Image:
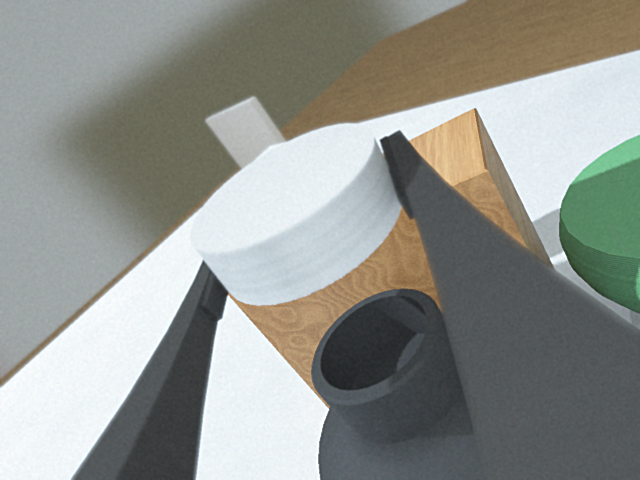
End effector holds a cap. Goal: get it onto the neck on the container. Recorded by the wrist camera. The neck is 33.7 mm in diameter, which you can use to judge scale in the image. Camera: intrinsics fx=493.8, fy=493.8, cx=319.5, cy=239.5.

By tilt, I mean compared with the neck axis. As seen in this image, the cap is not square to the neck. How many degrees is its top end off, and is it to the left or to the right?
4 degrees, to the right
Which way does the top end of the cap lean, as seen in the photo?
Right
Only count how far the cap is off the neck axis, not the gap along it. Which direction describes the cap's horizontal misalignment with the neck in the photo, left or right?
Right
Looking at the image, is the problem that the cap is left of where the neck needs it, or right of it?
It's right of it.
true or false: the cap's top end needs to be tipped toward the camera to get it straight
false
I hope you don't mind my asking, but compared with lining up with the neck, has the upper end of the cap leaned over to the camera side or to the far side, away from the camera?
Camera side
